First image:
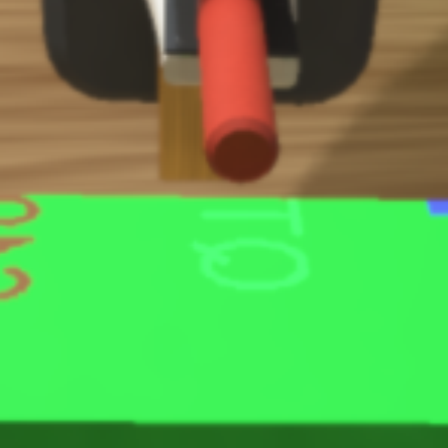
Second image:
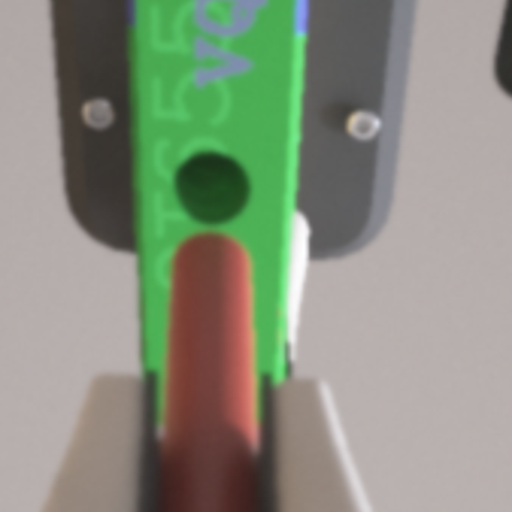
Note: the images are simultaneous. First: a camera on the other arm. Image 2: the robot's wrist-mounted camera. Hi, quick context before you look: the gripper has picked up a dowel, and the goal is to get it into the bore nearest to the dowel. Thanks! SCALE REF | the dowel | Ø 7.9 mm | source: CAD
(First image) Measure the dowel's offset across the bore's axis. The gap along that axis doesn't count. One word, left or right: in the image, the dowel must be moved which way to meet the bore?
left
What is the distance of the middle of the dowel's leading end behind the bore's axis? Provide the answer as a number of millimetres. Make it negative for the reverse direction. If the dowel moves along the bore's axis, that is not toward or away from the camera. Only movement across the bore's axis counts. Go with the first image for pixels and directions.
0.4
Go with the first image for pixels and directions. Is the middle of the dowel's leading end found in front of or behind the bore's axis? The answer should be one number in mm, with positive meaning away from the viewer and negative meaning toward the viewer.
0.4
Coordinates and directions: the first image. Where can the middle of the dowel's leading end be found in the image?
[242, 155]
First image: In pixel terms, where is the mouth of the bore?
[217, 285]
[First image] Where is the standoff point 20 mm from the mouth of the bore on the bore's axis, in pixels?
[210, 169]
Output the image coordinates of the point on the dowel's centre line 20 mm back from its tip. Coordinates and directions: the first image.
[234, 66]
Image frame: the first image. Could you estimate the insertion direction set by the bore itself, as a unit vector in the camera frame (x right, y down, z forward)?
[0.04, 0.68, -0.73]
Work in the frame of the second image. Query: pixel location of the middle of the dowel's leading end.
[210, 262]
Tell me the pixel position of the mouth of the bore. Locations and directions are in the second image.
[211, 188]
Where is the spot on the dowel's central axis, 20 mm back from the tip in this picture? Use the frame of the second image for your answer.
[209, 376]
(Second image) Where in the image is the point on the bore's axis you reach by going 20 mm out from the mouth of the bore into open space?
[210, 278]
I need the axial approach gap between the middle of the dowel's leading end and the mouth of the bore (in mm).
23.0
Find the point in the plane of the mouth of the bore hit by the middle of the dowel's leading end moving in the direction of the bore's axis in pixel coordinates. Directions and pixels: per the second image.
[211, 160]
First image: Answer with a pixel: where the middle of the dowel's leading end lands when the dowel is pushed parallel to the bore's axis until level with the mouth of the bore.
[254, 285]
